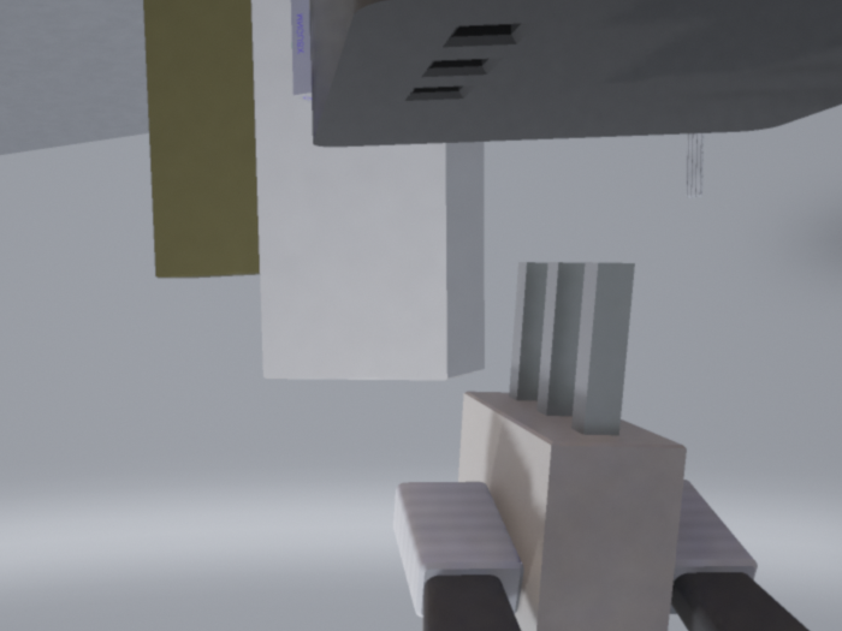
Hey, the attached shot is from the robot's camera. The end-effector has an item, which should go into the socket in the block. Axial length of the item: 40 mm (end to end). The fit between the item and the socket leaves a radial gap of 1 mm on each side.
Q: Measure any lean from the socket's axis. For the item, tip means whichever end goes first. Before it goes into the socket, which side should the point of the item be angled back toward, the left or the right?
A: It should be angled back toward the left.

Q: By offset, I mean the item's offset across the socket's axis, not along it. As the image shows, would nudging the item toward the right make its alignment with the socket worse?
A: Yes

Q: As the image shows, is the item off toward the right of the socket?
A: Yes

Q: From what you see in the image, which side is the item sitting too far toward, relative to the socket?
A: The right

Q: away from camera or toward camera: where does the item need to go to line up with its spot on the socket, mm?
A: toward camera, 9.0 mm

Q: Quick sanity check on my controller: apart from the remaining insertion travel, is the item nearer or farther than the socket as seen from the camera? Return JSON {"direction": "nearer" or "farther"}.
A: {"direction": "farther"}

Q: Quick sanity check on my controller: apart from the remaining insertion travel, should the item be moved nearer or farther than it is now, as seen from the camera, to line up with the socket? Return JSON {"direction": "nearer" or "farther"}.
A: {"direction": "nearer"}

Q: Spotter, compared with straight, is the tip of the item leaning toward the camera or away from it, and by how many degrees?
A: Toward the camera, 2°
